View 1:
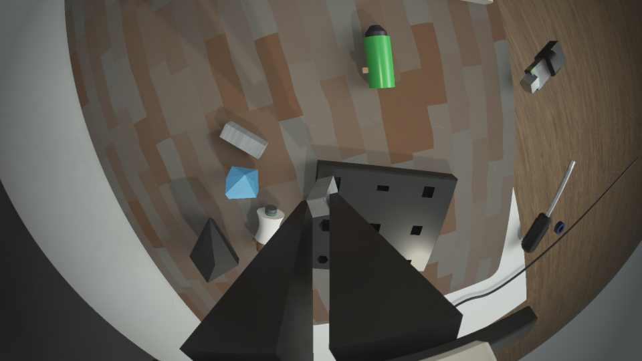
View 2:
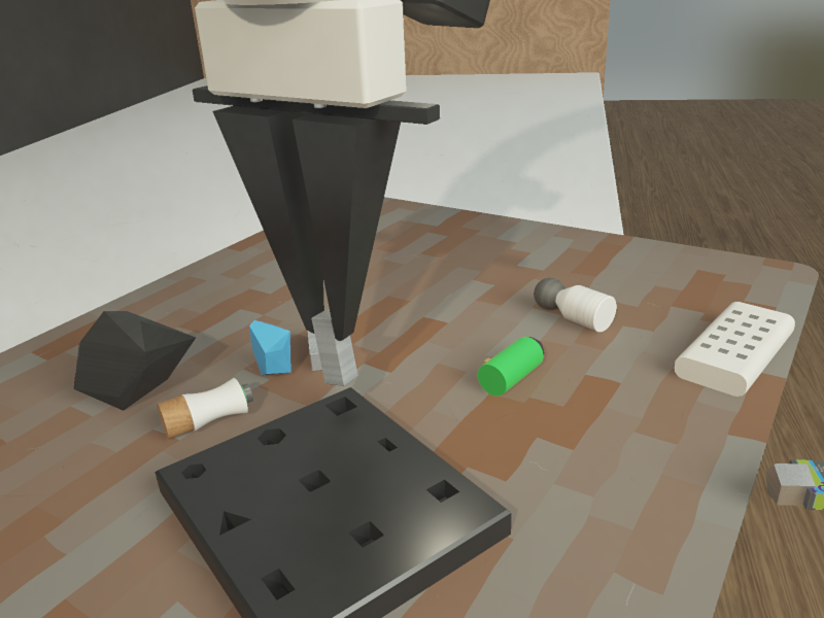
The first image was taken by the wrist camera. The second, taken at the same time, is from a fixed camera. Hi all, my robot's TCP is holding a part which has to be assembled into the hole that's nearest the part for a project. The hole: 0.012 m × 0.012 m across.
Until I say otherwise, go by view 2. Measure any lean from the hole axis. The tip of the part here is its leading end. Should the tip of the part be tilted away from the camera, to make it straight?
Yes
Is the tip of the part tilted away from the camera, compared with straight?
No
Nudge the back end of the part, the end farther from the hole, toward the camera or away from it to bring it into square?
Toward the camera
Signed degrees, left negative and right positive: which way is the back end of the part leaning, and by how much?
-5°
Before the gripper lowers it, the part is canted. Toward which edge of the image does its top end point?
Left
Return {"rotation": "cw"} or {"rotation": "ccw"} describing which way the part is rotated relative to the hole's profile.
{"rotation": "ccw"}
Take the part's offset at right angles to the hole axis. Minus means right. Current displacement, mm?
-1.8 mm
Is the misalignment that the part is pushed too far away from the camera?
Yes
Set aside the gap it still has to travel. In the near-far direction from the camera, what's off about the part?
It's too far from the camera.
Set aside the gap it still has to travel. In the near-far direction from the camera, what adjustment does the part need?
Move it nearer the camera.
